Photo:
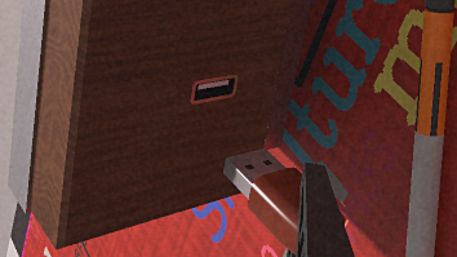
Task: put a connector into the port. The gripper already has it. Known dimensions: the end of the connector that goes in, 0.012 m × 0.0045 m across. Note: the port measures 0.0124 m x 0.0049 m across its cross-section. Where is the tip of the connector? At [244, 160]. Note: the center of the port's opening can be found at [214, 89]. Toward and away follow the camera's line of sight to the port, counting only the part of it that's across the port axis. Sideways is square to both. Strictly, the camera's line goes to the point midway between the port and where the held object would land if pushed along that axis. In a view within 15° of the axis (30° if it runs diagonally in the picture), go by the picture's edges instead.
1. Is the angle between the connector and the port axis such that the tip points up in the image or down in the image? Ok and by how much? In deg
2° up
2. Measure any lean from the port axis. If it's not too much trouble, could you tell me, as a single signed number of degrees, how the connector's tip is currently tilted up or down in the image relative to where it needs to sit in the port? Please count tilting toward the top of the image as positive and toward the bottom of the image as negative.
+2°
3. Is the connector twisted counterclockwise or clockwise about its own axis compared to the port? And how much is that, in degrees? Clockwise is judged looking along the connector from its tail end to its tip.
0°
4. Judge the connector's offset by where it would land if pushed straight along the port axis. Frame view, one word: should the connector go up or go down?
up
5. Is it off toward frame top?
No
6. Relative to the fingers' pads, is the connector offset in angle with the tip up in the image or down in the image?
Up
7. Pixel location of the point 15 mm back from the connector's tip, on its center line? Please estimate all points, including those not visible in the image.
[279, 194]
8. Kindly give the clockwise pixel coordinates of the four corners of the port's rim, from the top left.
[196, 84], [235, 77], [232, 93], [193, 101]
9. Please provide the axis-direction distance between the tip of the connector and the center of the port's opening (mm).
18.6
